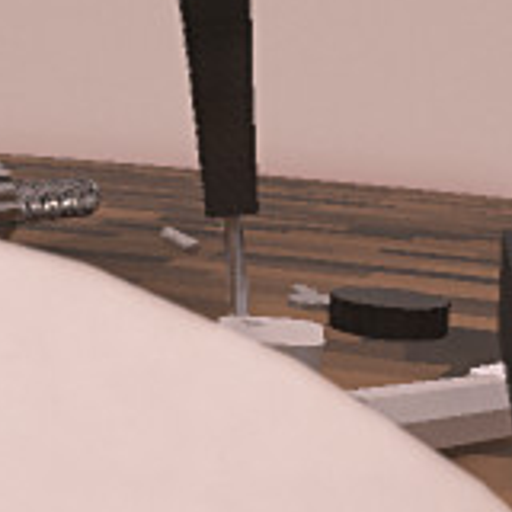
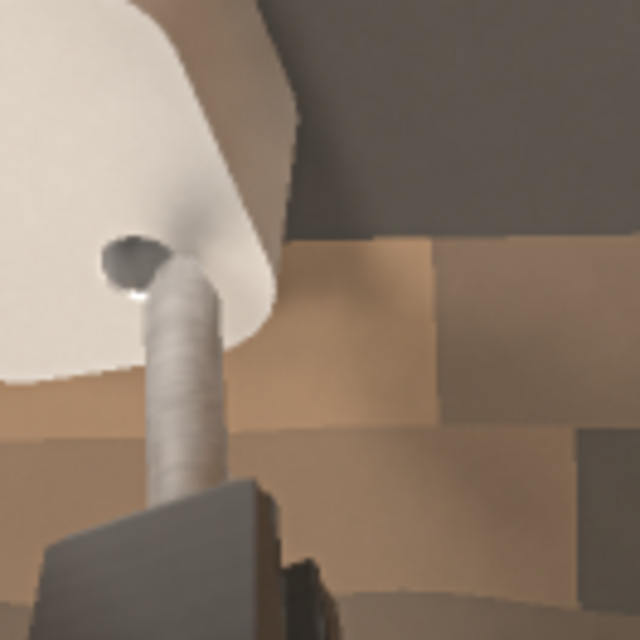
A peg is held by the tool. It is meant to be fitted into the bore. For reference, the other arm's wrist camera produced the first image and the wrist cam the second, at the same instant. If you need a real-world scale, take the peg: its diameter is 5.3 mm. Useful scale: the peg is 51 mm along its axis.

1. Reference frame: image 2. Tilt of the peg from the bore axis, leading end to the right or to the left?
left
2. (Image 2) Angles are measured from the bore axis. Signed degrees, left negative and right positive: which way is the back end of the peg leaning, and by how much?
+8°
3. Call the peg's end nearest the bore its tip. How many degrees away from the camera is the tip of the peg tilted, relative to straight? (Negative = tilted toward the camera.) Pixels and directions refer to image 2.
4°
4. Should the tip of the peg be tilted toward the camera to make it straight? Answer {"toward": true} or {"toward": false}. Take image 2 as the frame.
{"toward": true}
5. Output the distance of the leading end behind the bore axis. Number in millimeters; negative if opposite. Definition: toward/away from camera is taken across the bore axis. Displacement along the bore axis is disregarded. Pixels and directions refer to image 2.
-2
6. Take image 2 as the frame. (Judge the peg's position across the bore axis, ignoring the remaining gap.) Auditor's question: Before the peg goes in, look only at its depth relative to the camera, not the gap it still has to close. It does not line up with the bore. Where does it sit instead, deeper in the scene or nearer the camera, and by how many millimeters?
Nearer the camera, 2 mm
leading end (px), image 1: (240, 315)
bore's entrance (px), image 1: (253, 322)
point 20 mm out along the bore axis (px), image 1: (258, 250)
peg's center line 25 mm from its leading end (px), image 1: (232, 224)
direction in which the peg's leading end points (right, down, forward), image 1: [0.08, 0.98, 0.16]
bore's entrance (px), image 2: (139, 268)
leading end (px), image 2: (180, 273)
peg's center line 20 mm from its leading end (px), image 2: (188, 475)
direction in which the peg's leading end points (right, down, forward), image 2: [0.02, -0.60, 0.80]
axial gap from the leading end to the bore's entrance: 2 mm
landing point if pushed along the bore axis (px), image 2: (183, 256)
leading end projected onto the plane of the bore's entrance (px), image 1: (240, 321)
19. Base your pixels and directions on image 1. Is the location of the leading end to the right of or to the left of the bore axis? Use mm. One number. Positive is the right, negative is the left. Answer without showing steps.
-4
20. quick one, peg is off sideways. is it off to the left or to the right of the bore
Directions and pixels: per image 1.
to the left
